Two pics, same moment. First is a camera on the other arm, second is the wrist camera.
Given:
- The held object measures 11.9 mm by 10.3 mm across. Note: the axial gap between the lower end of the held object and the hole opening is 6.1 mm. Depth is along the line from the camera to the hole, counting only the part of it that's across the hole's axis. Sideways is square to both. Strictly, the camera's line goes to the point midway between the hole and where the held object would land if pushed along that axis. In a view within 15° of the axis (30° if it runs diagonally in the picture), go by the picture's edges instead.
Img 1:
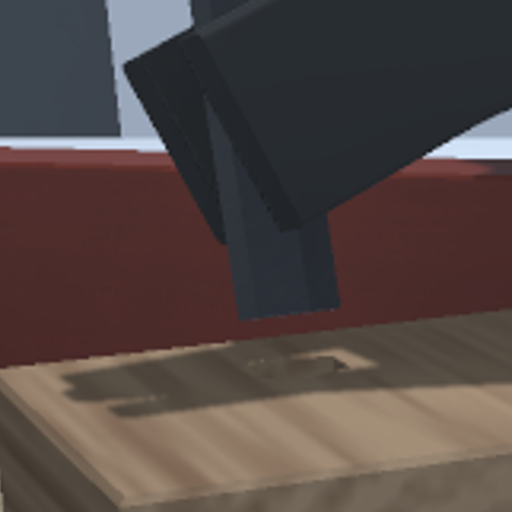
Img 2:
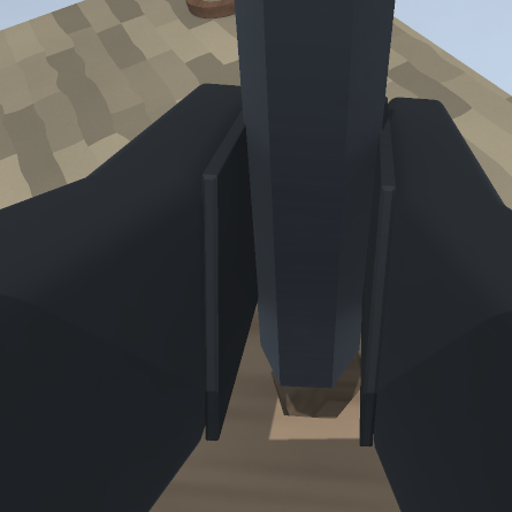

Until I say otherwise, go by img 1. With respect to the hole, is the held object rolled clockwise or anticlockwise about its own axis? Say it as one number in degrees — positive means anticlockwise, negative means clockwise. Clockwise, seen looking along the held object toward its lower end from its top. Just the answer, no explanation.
8
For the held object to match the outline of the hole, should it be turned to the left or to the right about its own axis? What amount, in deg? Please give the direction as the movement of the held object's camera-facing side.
8 degrees left
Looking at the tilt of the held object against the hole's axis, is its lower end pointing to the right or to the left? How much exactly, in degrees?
4 degrees right
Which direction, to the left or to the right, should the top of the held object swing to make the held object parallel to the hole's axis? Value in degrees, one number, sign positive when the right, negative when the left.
4
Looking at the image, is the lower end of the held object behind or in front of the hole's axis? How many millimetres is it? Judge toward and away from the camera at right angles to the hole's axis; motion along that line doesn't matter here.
0.0 mm
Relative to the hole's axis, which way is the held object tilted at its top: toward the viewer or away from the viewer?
away
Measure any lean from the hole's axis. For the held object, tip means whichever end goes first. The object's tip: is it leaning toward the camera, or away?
toward
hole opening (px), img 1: [295, 367]
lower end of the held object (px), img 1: [289, 314]
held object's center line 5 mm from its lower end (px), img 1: [283, 270]
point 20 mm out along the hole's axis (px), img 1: [279, 192]
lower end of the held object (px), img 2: [310, 347]
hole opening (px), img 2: [319, 375]
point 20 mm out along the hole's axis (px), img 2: [284, 275]
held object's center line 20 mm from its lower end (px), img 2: [311, 239]
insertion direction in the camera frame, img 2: [0.11, 0.75, 0.65]
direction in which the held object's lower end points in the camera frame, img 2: [-0.09, 0.74, 0.67]
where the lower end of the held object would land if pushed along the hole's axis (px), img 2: [319, 374]
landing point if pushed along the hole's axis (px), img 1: [294, 367]
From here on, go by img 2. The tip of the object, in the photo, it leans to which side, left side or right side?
left
